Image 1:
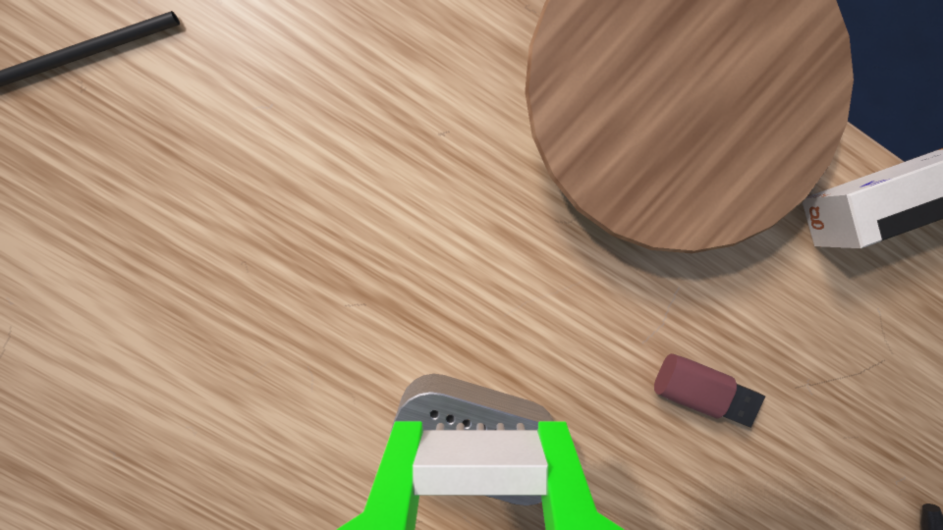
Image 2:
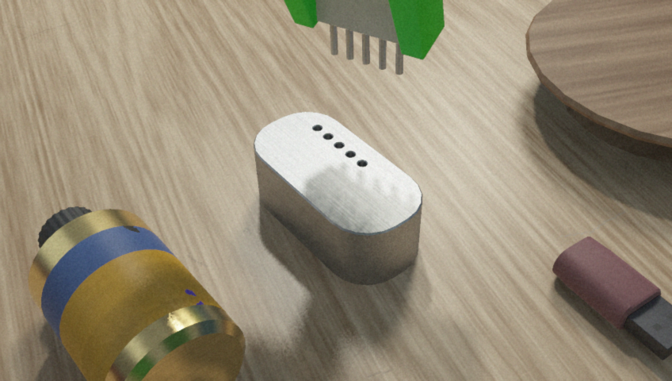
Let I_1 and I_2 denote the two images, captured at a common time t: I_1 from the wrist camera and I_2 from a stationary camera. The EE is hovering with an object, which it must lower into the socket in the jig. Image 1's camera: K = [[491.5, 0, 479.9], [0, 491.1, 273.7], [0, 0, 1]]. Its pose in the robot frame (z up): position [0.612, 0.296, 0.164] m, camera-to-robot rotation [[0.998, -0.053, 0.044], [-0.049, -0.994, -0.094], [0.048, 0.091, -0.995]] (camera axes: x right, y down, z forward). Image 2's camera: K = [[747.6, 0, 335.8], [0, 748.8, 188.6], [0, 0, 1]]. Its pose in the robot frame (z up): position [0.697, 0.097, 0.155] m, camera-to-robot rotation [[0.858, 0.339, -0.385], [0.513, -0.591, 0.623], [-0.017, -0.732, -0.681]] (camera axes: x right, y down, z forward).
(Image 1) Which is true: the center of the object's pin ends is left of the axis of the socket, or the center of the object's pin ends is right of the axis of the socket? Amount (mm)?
3.9 mm right

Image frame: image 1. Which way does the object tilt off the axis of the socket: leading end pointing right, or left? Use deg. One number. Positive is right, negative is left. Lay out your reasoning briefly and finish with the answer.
Leading end at (480, 426)
20 mm back along its center line: (480, 460)
If it were straight, that would be at (484, 464)
The difference has a component of 4.2 px left
At about 4.67 px/mm, that's 4.2 / 4.67 = 0.9 mm
Its tail end leans asin(0.9 / 20) = 3° that way, so its leading end points right
Final answer: +3

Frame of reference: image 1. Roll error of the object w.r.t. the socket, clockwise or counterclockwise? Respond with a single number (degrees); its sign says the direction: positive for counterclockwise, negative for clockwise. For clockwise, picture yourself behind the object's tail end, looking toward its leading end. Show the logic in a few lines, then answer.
Across its leading end, its midline runs from (436, 426) to (524, 426)
Matched to the socket, that would run from (438, 413) to (521, 439)
So it's rolled about 18° counterclockwise
Final answer: +18

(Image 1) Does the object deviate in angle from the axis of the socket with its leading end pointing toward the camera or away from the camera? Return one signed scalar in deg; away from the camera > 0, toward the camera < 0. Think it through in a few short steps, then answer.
Leading end at (480, 426)
20 mm back along its center line: (480, 460)
If it were straight, that would be at (484, 464)
The difference has a component of 3.5 px toward the camera
At about 4.47 px/mm, that's 3.5 / 4.47 = 0.8 mm
Its tail end leans asin(0.8 / 20) = 2° that way, so its leading end points away from the camera
Final answer: +2

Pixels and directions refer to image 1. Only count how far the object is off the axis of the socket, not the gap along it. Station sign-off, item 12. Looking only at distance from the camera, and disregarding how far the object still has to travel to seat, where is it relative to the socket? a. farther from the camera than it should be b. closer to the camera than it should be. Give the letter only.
b

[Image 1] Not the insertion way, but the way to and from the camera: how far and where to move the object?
8.6 mm farther from the camera
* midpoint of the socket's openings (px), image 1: (466, 423)
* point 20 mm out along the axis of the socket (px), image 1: (467, 453)
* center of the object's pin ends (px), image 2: (366, 62)
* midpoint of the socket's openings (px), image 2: (339, 145)
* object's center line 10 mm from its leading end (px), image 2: (365, 28)
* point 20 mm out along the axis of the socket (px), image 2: (338, 86)
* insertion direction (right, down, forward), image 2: [0.02, 0.73, 0.68]
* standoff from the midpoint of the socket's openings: 23.6 mm
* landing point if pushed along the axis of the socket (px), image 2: (365, 132)
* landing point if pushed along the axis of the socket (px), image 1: (476, 395)
